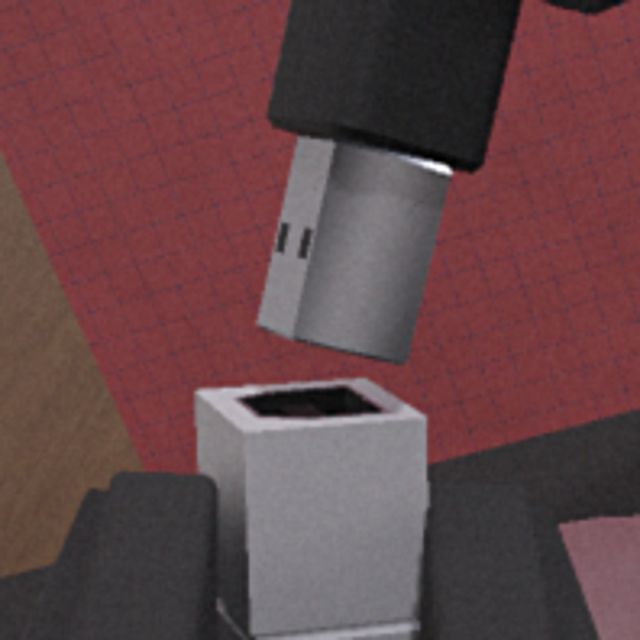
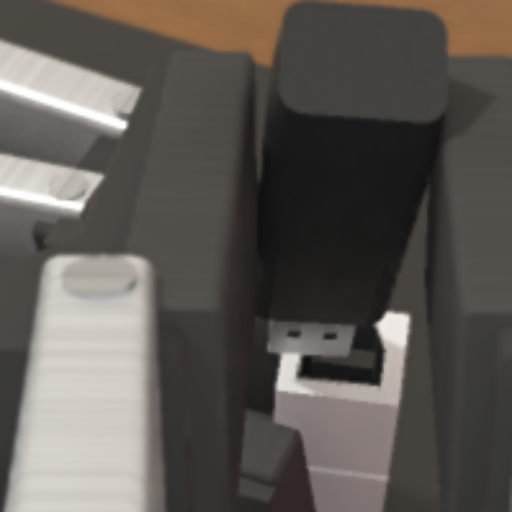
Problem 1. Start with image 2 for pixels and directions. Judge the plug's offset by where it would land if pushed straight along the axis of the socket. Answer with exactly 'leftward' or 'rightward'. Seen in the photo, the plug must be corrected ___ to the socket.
rightward
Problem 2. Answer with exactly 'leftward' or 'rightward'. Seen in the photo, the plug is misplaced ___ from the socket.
leftward
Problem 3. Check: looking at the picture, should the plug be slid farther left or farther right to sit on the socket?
Farther right
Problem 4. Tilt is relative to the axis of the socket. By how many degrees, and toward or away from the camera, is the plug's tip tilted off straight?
16.1 degrees, away from the camera.
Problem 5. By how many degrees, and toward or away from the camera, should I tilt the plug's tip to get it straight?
16.1 degrees, toward the camera.
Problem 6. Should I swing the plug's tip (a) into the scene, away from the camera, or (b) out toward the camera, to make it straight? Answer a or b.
b
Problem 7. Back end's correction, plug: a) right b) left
b
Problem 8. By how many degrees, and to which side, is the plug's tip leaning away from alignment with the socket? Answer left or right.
3.1 degrees, left
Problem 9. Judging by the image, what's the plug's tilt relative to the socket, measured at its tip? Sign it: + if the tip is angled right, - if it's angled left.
-3.1°
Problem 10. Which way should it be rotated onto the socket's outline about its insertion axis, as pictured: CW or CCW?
CW
